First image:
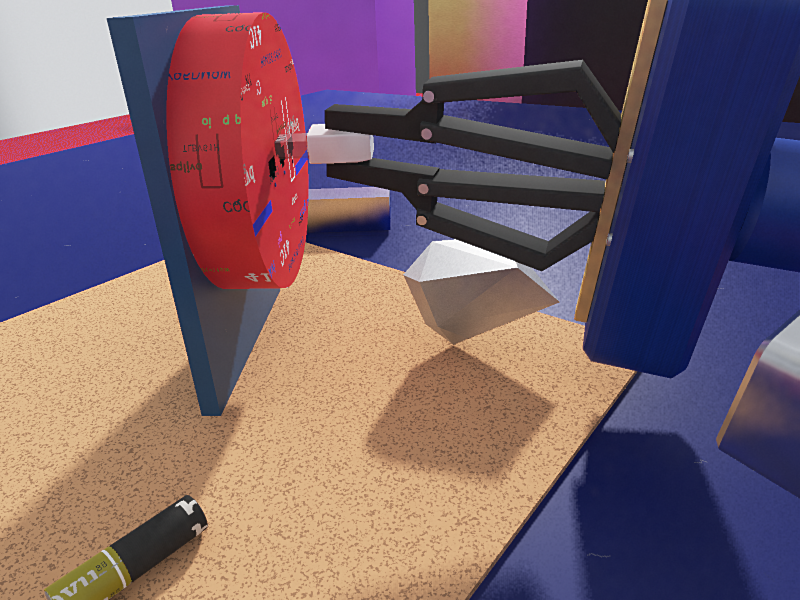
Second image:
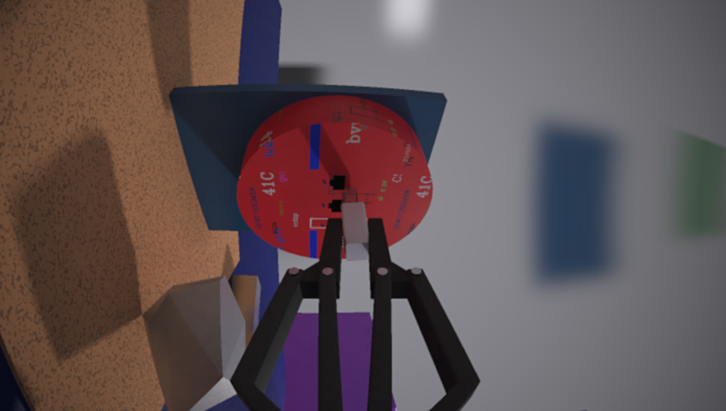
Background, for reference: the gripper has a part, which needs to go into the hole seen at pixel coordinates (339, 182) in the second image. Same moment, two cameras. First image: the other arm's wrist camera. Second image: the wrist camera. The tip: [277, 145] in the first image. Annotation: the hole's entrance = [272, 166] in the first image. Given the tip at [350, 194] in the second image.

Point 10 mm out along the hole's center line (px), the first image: [294, 165]
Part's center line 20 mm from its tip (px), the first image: [321, 143]
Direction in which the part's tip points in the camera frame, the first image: [-1.00, 0.03, 0.06]
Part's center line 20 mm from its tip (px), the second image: [353, 219]
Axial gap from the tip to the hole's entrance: 1.8 mm
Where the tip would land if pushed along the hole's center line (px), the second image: [350, 191]
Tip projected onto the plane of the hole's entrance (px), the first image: [273, 145]

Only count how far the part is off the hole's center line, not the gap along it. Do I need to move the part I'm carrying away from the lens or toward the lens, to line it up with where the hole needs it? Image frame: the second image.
I need to move it toward the lens.

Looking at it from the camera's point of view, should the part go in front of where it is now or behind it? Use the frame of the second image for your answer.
front
